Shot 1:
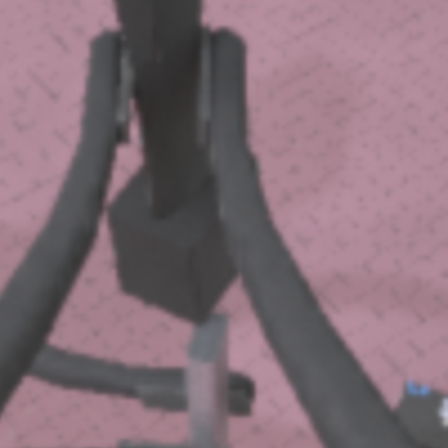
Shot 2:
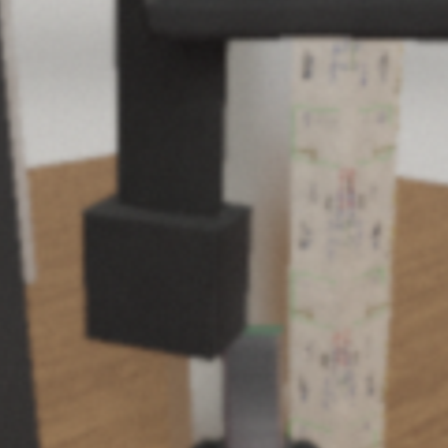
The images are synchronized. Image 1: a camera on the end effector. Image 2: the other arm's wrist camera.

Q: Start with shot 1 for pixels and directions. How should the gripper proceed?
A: Tilt the held part's rear end 3 degrees right and 3 degrees away from the camera, pivoting on its leading end. Turn it 16 degrees counterclockwise, as seen from its rear end. Move the held part 2 mm right and 11 mm towards the camera. Then push it straight on.

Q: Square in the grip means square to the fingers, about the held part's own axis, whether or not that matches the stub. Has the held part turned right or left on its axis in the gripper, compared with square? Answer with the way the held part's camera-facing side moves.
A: left
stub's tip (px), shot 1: (207, 335)
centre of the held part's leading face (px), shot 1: (192, 264)
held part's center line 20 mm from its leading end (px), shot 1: (179, 156)
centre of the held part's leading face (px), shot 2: (167, 334)
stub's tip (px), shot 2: (252, 328)
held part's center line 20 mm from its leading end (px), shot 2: (169, 166)
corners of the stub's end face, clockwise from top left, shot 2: (221, 323), (284, 323), (284, 333), (219, 333)
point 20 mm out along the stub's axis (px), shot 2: (249, 164)
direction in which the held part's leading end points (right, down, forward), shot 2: [-0.06, 0.89, 0.45]
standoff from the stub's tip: 1 mm
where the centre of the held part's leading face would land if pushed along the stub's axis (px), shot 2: (168, 340)
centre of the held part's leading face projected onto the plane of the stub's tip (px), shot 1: (192, 268)

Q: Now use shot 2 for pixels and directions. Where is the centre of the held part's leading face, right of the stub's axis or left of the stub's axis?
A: left

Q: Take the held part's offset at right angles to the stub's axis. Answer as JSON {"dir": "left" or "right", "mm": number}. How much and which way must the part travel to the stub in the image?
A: {"dir": "right", "mm": 10}
